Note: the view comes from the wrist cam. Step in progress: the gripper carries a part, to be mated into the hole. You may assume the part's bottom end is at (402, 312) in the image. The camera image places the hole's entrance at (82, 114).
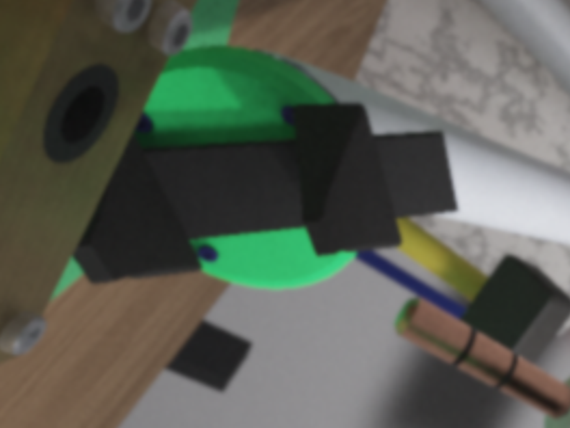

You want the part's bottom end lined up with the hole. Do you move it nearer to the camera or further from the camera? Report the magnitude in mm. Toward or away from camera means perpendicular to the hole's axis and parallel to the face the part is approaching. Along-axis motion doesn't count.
Further, 1.2 mm
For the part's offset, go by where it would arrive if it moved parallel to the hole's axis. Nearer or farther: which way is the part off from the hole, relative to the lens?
Nearer
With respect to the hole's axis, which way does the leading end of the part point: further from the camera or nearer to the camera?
Nearer
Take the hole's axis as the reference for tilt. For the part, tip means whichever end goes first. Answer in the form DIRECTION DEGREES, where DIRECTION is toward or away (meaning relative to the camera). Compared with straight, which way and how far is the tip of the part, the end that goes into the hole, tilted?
toward 4
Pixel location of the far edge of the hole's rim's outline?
(96, 122)
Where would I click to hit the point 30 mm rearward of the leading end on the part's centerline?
(566, 405)
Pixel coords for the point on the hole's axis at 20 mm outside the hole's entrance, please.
(286, 233)
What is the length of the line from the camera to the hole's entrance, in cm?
8.9 cm
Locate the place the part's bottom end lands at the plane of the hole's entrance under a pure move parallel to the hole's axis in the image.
(70, 122)
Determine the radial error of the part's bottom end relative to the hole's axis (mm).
1.9 mm
